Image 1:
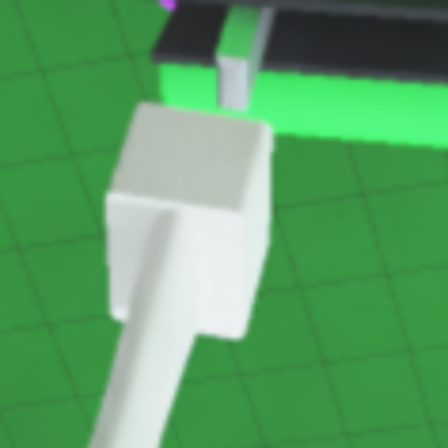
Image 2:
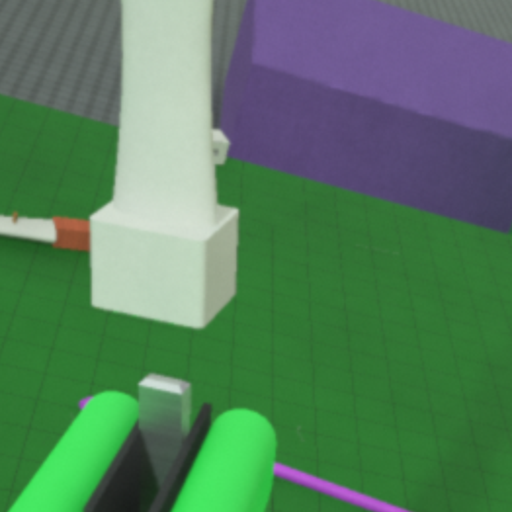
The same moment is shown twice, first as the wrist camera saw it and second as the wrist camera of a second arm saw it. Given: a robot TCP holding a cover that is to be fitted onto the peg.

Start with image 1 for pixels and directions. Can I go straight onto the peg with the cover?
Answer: Yes. It's lined up and straight, so slide it straight on.
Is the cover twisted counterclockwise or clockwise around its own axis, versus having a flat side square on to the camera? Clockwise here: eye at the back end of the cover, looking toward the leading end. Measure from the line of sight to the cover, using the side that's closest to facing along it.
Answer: counterclockwise
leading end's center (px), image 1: (204, 174)
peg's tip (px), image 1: (229, 89)
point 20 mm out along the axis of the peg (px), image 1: (179, 258)
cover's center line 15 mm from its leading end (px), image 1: (164, 308)
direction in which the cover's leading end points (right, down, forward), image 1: [0.12, -0.77, 0.63]
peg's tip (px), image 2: (164, 379)
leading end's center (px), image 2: (165, 300)
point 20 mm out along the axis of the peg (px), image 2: (165, 222)
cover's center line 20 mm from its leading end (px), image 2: (166, 132)
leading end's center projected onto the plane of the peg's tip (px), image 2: (164, 379)
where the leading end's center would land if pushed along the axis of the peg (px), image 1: (229, 89)
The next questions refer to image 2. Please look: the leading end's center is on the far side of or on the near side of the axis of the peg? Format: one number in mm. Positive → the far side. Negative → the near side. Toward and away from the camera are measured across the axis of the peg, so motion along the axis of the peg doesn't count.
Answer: 0
